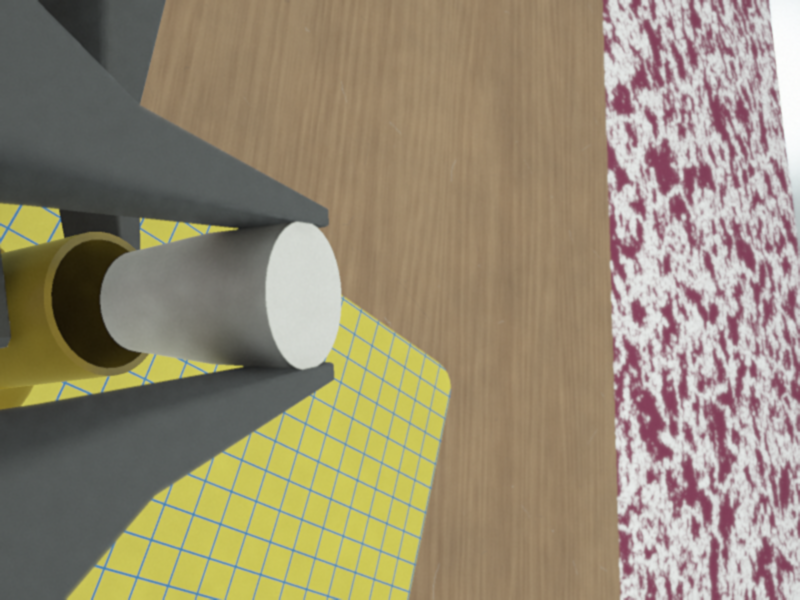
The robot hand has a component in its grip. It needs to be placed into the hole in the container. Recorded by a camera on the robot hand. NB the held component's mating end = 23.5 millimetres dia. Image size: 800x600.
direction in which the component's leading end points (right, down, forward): [-0.92, 0.03, 0.38]
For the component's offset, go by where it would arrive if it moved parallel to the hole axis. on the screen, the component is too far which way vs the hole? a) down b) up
a
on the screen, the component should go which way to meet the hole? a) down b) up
b
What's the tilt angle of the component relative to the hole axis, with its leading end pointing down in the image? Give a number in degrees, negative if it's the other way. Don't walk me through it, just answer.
-6
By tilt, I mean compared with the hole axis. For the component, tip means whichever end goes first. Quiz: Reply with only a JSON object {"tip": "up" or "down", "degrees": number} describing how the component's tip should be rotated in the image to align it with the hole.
{"tip": "down", "degrees": 6}
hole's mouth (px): (107, 303)
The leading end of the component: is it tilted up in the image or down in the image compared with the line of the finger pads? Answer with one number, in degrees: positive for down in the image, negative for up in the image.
0
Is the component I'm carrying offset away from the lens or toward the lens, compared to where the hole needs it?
It's offset away from the lens.
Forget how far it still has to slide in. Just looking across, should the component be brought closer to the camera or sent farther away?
closer
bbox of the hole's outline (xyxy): [51, 239, 156, 368]
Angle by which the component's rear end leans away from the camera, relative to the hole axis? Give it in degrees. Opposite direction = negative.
1
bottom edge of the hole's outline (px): (120, 366)
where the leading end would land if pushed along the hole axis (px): (123, 304)
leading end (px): (139, 301)
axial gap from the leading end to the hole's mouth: 4.1 mm
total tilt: 6°
